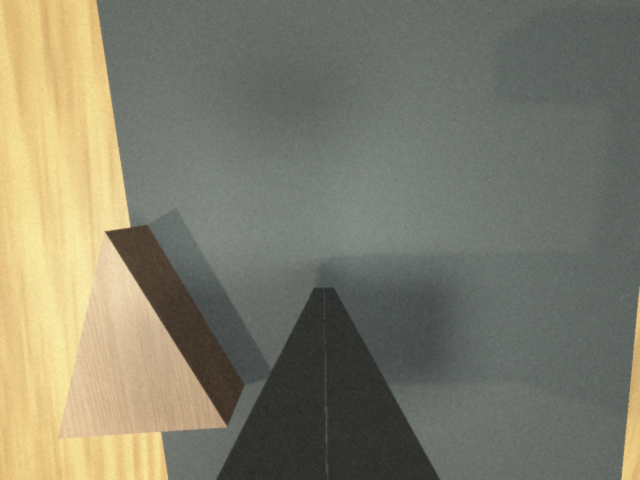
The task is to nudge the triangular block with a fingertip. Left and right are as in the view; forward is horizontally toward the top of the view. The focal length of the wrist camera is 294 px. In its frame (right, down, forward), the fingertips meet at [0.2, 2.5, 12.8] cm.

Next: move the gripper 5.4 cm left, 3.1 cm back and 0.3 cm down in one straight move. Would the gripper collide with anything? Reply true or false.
true

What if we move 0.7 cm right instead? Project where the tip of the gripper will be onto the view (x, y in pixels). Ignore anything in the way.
[339, 298]

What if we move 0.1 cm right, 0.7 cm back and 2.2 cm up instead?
[327, 335]

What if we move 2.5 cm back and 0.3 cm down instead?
[323, 347]

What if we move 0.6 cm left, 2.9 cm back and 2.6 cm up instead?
[306, 399]

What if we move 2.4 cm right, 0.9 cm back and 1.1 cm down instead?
[373, 308]
